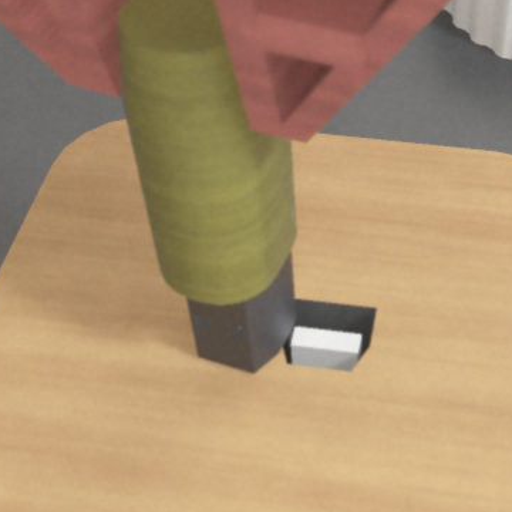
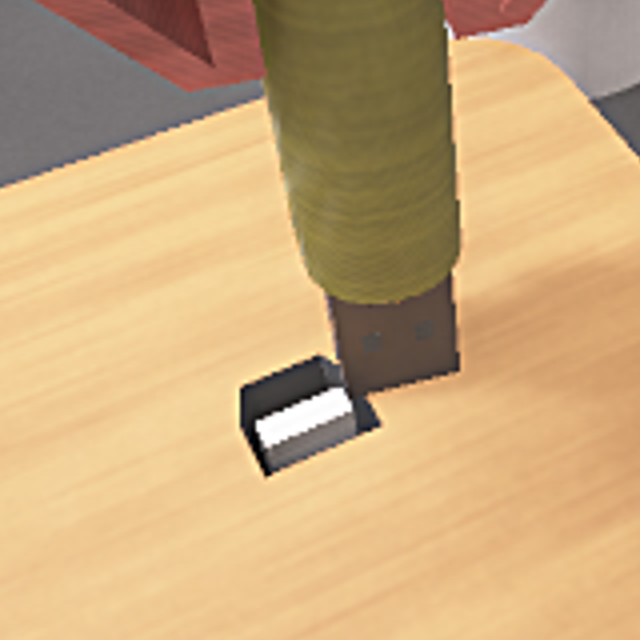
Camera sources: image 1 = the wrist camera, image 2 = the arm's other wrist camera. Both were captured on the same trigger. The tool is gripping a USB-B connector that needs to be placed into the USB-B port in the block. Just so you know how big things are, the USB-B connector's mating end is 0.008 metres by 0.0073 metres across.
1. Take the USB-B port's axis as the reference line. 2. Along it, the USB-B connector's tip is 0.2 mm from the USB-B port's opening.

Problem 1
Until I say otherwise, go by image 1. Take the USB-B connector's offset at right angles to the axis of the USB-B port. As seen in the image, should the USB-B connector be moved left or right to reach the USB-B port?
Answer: Right
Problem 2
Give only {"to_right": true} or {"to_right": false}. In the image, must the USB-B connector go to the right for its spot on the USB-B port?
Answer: {"to_right": true}
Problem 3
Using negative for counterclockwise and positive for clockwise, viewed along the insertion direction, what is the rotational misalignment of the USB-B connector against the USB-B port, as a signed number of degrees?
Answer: +11°
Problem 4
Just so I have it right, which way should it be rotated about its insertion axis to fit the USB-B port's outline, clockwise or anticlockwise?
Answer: Anticlockwise
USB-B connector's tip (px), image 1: [242, 337]
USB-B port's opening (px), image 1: [326, 334]
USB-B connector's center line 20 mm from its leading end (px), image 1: [220, 180]
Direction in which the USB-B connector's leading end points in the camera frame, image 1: [-0.01, 0.64, 0.77]
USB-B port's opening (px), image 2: [302, 409]
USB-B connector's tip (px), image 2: [392, 348]
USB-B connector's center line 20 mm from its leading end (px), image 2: [363, 141]
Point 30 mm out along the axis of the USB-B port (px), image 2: [222, 70]
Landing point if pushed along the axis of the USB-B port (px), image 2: [393, 349]
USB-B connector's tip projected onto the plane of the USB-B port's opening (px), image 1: [242, 338]
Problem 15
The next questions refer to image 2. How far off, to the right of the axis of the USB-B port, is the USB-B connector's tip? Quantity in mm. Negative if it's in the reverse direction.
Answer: 7
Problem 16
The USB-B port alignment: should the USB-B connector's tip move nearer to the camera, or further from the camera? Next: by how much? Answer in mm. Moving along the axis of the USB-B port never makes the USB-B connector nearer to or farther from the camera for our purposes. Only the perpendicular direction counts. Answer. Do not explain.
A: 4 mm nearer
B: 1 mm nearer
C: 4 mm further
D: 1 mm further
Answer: A
